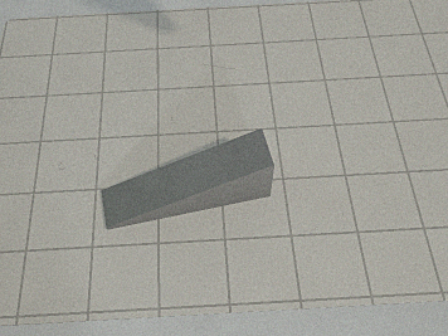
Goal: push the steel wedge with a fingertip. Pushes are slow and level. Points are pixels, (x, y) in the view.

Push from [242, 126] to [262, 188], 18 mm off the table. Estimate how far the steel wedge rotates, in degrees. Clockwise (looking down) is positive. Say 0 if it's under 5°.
34
